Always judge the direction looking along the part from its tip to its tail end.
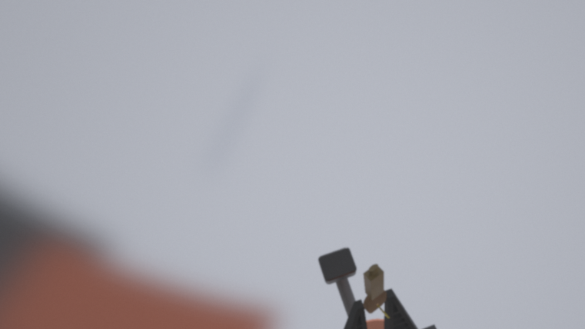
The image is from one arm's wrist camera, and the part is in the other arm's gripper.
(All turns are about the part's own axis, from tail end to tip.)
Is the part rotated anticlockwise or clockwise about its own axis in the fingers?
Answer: Anticlockwise

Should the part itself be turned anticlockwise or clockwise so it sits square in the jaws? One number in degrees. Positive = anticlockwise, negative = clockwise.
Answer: -18
